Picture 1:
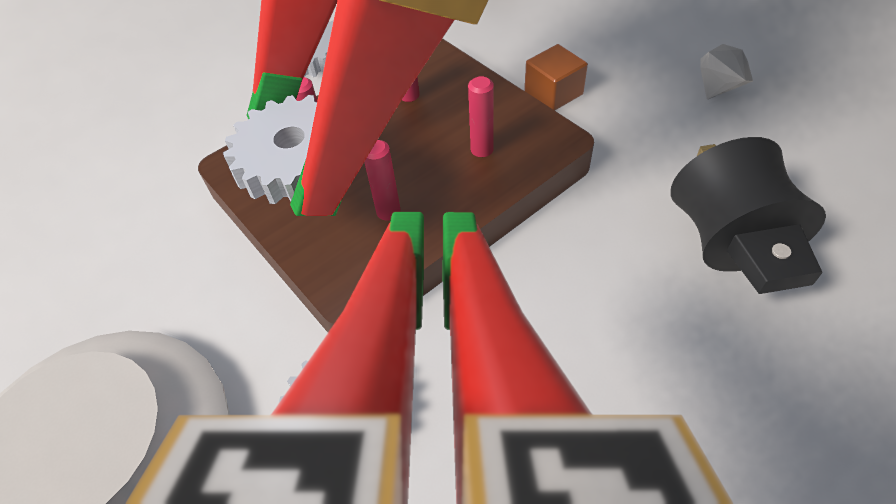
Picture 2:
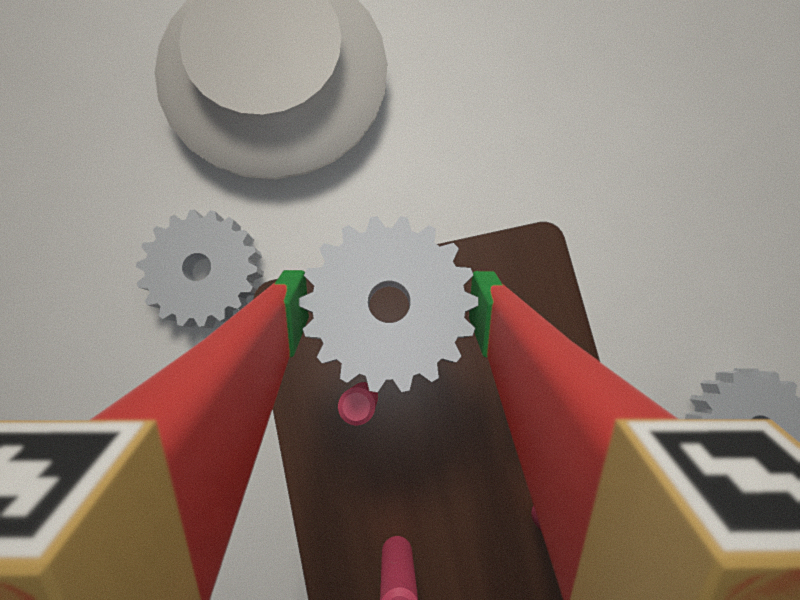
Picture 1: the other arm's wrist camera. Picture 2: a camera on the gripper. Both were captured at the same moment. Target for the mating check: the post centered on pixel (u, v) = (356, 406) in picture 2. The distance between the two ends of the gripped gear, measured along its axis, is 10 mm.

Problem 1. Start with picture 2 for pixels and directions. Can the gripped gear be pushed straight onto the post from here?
No. Shift the gripped gear 9.2 mm to the left and 28.4 mm toward the bottom of the picture. Then guide it straight on.

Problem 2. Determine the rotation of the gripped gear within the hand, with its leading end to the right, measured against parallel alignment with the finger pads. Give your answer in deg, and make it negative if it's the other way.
0
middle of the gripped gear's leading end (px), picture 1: (295, 156)
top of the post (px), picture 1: (375, 146)
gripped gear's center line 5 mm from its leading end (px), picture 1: (292, 147)
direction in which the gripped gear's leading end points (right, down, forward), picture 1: [0.06, 0.60, 0.80]
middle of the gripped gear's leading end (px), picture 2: (389, 306)
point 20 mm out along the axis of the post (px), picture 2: (350, 415)
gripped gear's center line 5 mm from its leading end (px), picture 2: (389, 304)
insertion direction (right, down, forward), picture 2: [-0.02, 0.14, 0.99]
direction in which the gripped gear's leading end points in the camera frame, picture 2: [-0.02, 0.14, 0.99]
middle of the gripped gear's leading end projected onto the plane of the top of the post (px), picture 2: (389, 306)
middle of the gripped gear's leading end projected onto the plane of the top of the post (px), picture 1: (297, 159)
